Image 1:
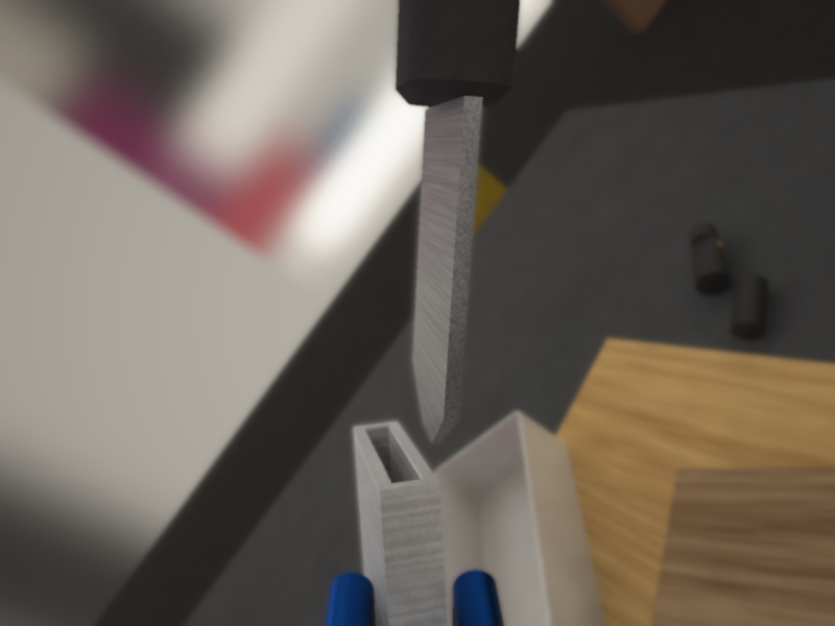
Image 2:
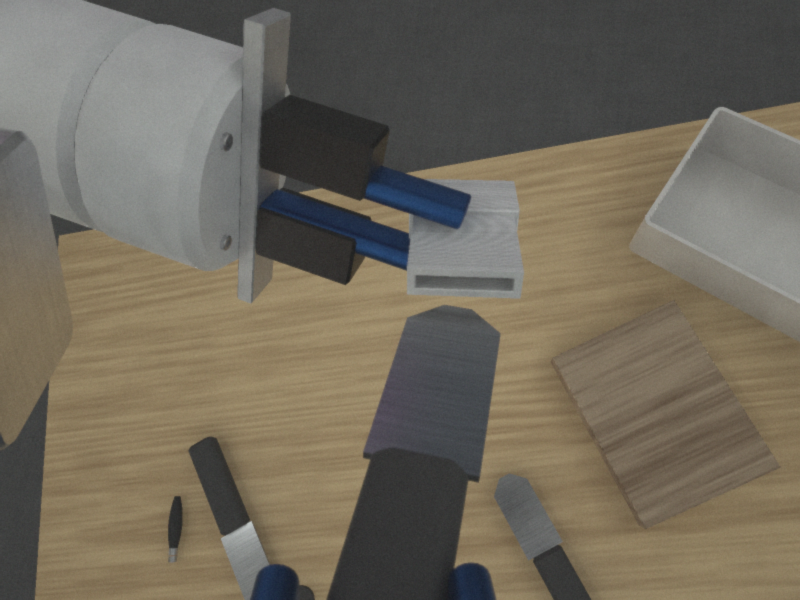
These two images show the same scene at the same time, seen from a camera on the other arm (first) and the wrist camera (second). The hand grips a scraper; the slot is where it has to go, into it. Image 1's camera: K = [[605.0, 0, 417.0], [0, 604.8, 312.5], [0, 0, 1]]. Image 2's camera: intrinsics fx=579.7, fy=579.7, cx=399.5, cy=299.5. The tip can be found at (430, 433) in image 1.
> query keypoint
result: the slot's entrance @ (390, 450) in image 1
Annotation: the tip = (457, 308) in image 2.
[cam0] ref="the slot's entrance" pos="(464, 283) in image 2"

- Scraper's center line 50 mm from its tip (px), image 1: (449, 106)
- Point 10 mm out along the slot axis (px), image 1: (385, 389)
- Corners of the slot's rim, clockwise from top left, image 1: (365, 428), (388, 425), (421, 478), (392, 482)
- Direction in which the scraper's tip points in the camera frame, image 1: [-0.05, 0.97, 0.25]
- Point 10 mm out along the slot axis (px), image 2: (464, 306)
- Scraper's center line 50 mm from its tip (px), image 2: (420, 465)
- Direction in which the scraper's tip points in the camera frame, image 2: [0.23, -0.64, 0.74]
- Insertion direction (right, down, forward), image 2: [0.08, -0.59, 0.80]
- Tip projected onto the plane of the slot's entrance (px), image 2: (457, 303)
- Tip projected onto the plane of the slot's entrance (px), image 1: (431, 447)

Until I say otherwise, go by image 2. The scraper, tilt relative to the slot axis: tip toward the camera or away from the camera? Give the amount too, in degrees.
Toward, 4°

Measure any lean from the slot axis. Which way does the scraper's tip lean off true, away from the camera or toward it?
Toward

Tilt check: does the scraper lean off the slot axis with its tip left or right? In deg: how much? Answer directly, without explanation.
Right, 9°

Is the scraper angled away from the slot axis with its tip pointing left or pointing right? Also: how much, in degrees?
Right, 9°

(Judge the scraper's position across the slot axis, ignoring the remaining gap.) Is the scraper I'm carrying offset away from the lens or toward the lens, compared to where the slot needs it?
It's offset away from the lens.

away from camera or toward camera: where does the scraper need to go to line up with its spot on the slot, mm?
toward camera, 6 mm

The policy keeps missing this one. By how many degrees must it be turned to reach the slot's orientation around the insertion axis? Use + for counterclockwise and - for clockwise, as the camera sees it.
2°

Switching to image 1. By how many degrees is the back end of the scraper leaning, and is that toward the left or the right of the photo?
6°, toward the right.

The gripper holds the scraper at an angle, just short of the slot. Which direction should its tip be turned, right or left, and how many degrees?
Right, 6 degrees
